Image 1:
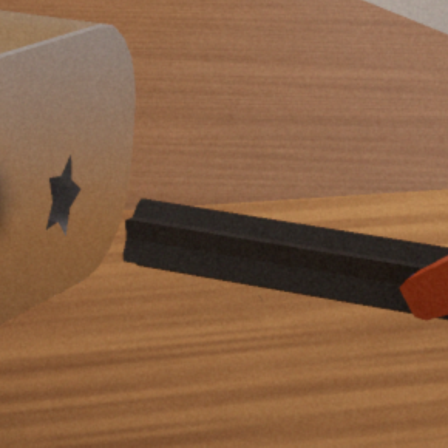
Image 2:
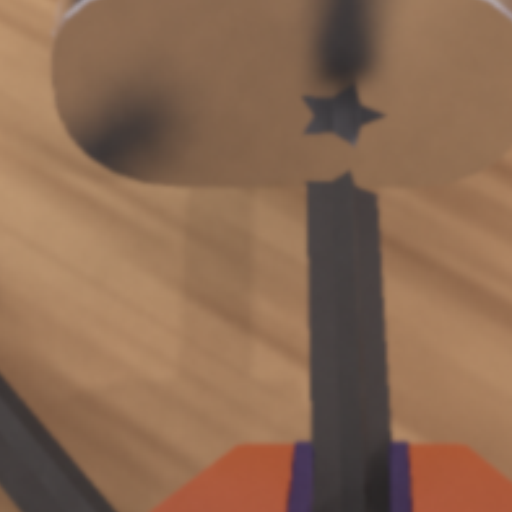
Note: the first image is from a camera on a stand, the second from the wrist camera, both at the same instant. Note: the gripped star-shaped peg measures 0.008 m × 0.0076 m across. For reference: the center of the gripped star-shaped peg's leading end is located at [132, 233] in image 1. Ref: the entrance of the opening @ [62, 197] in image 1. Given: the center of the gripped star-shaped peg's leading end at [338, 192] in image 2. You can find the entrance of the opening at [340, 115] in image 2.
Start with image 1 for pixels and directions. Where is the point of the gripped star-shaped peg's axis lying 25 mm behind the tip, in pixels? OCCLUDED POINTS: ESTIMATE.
[351, 270]
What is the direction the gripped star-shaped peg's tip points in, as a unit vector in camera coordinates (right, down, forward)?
[-0.87, -0.11, 0.48]
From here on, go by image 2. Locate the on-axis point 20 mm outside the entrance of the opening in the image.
[337, 256]
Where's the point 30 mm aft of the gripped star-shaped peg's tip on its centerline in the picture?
[346, 428]
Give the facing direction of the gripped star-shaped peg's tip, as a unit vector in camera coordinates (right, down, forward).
[-0.04, -0.69, 0.73]
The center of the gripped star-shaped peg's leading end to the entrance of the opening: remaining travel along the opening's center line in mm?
8.8 mm
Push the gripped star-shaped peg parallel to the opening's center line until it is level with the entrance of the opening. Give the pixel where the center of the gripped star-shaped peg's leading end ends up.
[339, 133]
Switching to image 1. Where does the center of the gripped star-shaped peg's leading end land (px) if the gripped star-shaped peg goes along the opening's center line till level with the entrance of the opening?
[60, 220]
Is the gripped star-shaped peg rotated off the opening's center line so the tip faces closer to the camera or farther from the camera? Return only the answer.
Closer
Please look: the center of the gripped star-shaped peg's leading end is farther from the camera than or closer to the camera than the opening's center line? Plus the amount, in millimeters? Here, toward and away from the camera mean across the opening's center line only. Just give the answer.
Farther, 0.6 mm
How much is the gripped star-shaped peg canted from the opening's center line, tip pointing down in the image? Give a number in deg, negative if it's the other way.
1
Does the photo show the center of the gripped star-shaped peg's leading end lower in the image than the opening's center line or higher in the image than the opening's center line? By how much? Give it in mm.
Lower, 2.7 mm
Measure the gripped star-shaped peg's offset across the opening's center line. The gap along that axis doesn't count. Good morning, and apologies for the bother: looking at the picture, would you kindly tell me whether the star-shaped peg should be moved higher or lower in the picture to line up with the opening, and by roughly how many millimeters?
Higher, by 2.7 mm
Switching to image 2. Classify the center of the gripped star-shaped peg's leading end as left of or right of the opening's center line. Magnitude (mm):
0.0 mm
